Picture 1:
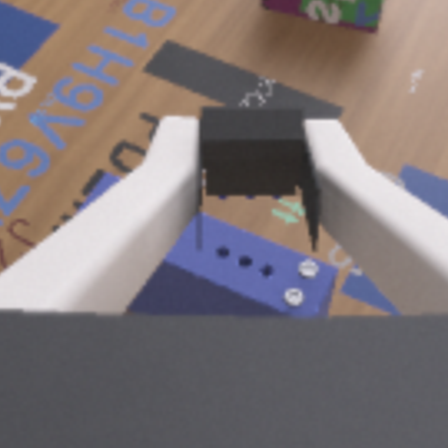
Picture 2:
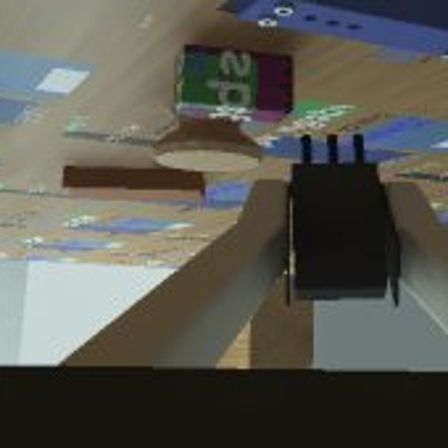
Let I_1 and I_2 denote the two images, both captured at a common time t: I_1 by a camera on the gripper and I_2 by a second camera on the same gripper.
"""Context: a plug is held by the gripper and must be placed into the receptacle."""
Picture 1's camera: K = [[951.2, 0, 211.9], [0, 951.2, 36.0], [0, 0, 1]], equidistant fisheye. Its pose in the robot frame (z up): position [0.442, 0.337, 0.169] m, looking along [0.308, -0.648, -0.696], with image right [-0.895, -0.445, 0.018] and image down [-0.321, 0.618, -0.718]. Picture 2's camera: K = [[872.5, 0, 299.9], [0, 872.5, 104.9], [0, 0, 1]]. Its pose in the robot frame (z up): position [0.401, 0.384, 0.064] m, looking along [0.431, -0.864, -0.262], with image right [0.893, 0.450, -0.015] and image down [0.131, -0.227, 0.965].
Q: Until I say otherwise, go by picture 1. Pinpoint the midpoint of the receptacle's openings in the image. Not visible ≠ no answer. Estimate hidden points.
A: (244, 261)
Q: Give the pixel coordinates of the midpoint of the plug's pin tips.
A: (250, 194)
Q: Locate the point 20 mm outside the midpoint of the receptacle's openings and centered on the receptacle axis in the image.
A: (249, 205)
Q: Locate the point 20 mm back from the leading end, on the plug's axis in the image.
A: (251, 152)
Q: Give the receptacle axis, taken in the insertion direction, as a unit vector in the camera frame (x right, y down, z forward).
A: [-0.02, 0.72, 0.70]
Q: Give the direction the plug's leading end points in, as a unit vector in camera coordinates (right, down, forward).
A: [0.02, 0.50, 0.86]
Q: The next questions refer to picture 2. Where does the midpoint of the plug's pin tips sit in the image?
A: (332, 136)
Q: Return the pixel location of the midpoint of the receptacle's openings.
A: (332, 23)
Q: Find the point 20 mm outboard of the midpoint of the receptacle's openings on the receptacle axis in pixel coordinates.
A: (332, 118)
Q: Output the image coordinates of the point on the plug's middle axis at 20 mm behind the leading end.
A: (337, 232)
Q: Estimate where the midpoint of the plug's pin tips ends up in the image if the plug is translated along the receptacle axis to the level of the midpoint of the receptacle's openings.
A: (332, 22)
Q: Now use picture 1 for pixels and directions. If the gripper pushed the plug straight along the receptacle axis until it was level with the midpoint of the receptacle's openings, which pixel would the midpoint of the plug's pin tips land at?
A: (244, 261)
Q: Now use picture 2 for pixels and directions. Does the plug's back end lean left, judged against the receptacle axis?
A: No
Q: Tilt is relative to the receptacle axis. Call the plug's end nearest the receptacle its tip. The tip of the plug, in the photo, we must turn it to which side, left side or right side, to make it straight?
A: right
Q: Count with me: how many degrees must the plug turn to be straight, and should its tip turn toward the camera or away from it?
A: 16 degrees, toward the camera.
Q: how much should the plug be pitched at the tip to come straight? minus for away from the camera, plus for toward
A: +16°
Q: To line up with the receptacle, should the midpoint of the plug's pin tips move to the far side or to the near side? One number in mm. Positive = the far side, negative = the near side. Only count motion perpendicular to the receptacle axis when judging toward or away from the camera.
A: 0.1
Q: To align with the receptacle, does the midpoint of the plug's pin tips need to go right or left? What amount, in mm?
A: 0.0 mm
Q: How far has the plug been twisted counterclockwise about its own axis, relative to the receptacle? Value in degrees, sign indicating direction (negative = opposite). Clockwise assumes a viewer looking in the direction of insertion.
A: 26
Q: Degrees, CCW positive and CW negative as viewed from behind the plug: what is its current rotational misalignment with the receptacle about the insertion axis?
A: 26°
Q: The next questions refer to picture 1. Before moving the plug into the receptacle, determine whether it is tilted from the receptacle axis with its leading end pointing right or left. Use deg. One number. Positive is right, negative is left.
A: 1
